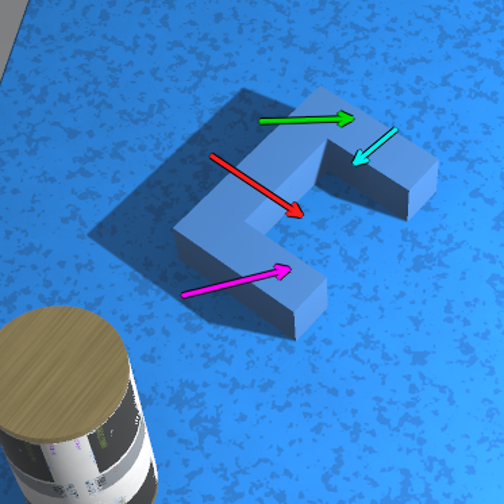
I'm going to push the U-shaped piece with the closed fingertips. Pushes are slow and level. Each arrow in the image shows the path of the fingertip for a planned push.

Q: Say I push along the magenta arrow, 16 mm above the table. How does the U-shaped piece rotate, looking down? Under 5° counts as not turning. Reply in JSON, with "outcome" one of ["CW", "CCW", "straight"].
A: {"outcome": "CCW"}
